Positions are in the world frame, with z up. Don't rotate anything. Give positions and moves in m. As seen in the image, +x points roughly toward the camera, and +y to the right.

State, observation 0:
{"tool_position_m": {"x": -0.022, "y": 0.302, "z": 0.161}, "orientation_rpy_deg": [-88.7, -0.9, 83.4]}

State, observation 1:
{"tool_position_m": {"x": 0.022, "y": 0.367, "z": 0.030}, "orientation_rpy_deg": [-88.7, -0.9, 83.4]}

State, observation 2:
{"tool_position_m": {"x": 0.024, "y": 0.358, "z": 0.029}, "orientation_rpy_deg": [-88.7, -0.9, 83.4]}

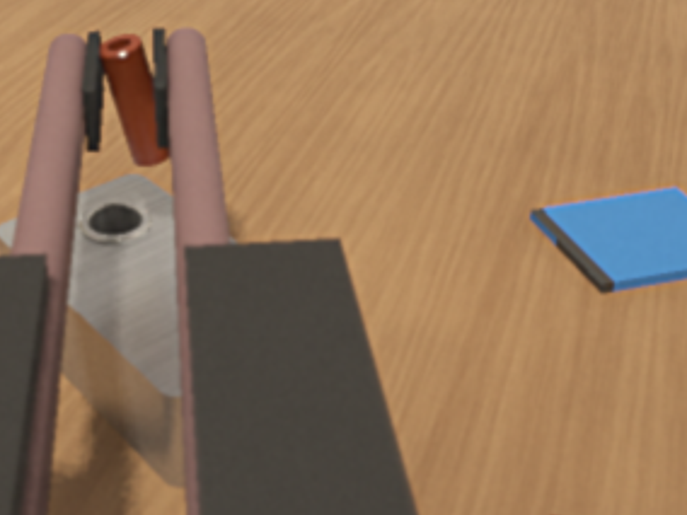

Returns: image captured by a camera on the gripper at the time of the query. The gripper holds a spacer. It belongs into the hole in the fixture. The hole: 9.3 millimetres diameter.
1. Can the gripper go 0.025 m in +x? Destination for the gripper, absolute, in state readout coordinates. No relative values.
{"x": 0.049, "y": 0.358, "z": 0.029}
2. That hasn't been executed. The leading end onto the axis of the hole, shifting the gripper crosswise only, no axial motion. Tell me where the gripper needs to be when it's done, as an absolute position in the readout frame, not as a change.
{"x": 0.022, "y": 0.351, "z": 0.029}
